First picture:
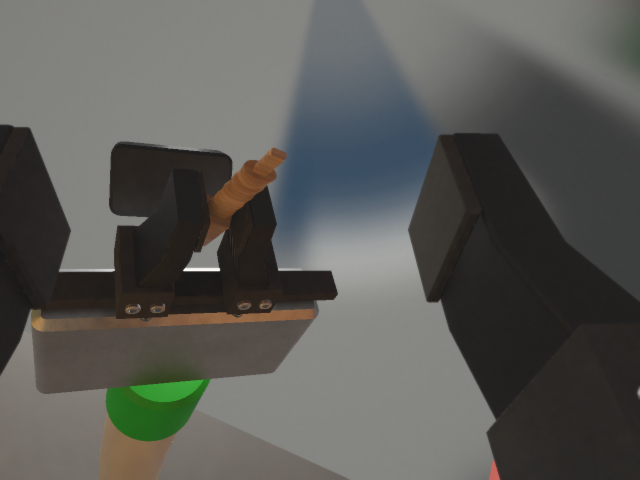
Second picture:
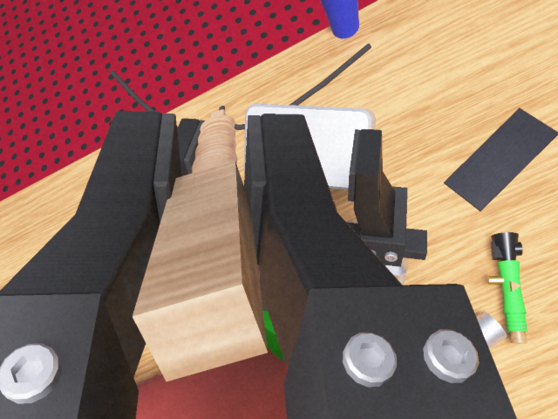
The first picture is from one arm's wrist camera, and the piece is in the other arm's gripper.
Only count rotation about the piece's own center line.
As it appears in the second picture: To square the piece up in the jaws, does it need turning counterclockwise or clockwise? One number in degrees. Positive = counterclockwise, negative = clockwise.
-18.3

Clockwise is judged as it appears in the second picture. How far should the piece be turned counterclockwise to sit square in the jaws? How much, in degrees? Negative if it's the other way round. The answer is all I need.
-18.3

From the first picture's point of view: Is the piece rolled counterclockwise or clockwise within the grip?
clockwise
